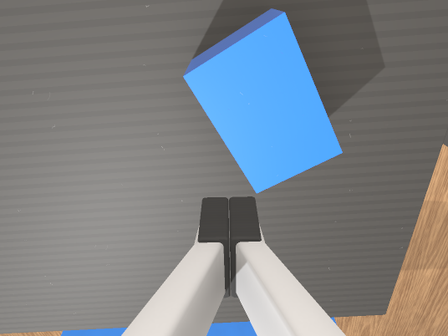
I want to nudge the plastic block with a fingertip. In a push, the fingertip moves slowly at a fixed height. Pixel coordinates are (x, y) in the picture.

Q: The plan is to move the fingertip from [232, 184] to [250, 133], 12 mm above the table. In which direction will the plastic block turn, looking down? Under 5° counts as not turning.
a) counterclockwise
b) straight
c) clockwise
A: a
